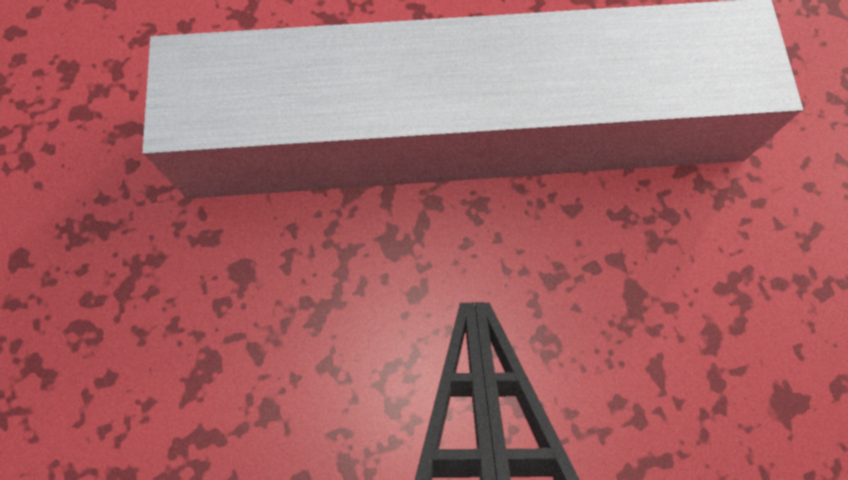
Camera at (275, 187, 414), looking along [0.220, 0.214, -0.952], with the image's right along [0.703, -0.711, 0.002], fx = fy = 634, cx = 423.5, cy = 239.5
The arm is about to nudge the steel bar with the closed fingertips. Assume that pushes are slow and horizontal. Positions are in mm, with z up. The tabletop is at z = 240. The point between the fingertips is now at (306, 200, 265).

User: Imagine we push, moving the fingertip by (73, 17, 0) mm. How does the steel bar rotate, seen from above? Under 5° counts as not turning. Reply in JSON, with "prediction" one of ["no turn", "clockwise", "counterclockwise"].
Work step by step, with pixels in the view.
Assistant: The push goes from (474, 309) to (613, 75).
In the view, it goes mostly up.
The center of mass is at (466, 102). Projected to the push's height, it's at (469, 83).
The push's line passes right of the center of mass.
Pushing up, right of the center of mass, turns it counterclockwise.
Answer: {"prediction": "counterclockwise"}

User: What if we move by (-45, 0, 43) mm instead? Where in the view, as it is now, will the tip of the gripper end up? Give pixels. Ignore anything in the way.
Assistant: (300, 454)
